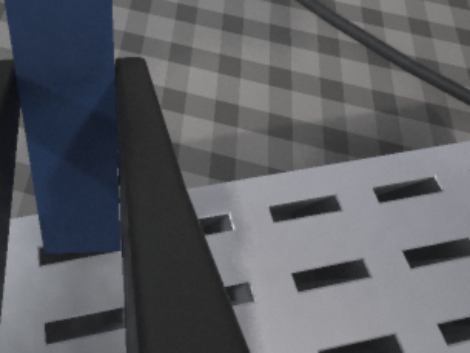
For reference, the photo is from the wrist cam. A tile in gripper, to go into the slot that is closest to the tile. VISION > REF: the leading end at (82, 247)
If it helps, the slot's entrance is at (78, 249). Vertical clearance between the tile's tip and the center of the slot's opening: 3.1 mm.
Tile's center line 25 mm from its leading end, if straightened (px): (85, 232)
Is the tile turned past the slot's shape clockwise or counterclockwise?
clockwise
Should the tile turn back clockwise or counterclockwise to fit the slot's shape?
counterclockwise
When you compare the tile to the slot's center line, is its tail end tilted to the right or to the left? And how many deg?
5 degrees left
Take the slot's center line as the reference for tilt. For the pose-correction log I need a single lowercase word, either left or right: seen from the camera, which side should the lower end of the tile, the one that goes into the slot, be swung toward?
left
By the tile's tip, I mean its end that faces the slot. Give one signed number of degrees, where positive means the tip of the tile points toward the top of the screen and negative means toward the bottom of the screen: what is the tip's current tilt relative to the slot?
-28
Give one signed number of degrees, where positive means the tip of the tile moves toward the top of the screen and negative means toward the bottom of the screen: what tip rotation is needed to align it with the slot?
28
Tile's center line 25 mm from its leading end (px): (74, 162)
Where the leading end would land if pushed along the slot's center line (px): (82, 248)
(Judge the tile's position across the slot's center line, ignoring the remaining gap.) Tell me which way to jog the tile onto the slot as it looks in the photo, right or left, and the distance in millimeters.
Left, 0.9 millimeters
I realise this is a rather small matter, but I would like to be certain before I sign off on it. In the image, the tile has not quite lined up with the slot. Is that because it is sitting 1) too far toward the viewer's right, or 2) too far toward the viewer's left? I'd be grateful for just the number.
1
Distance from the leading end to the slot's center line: 0.9 mm
